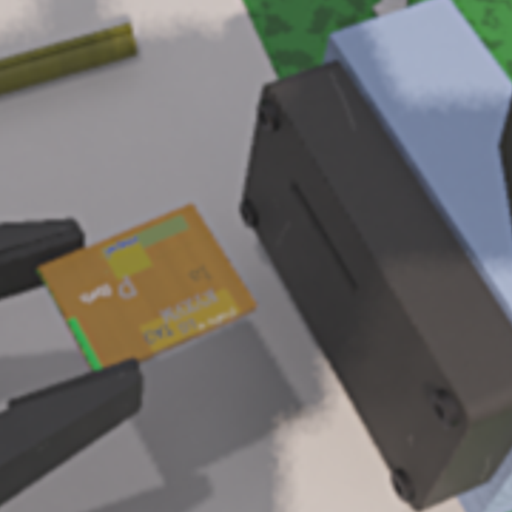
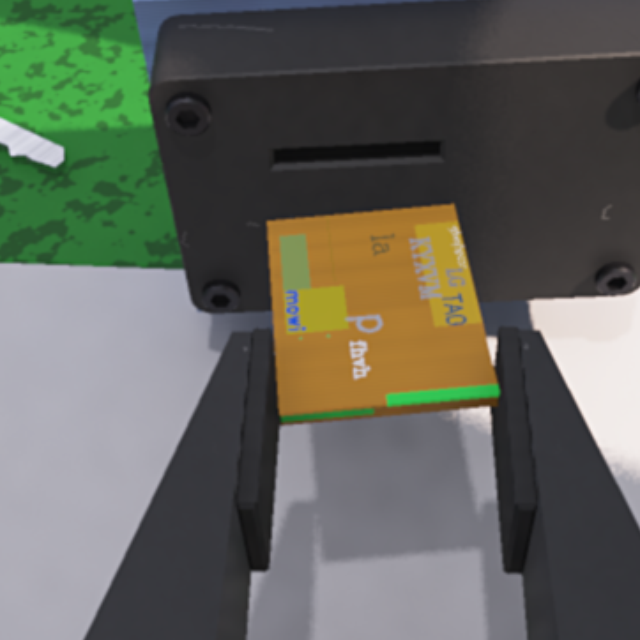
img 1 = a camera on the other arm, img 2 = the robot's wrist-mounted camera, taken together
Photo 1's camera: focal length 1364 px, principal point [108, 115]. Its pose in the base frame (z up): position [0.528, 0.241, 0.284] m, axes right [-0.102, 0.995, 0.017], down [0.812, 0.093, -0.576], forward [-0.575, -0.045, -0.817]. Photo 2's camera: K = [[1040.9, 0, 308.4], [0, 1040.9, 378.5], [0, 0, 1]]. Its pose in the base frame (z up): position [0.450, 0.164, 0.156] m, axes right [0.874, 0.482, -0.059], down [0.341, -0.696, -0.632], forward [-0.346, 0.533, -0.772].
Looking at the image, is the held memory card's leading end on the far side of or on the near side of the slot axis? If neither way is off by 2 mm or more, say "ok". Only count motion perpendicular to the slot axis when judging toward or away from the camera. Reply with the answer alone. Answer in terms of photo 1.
Near side
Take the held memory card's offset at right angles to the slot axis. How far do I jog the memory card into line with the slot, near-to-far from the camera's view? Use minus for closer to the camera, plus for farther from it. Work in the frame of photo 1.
+6.5 mm
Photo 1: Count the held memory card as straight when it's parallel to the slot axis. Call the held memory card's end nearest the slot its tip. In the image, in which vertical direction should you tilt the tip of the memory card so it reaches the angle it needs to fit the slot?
Down
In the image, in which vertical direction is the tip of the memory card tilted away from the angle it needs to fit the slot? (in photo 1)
Up
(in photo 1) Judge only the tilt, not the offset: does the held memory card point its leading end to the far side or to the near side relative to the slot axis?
Far side
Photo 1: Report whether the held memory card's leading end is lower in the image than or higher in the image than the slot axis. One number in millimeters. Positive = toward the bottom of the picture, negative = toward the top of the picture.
-3.1
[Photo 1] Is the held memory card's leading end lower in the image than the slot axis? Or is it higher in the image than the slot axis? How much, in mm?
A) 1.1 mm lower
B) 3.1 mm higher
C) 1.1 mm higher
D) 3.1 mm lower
B
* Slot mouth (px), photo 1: [322, 235]
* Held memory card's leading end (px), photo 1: [224, 255]
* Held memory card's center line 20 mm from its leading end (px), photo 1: [127, 297]
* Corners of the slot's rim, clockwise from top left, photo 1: [293, 181], [355, 285], [352, 292], [291, 189]
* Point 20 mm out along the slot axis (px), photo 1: [228, 271]
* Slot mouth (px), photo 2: [356, 155]
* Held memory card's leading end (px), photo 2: [360, 218]
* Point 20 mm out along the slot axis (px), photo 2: [361, 249]
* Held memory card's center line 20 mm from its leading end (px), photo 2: [377, 331]
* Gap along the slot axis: 21.7 mm
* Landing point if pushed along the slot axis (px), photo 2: [355, 114]
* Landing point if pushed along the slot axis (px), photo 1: [328, 216]
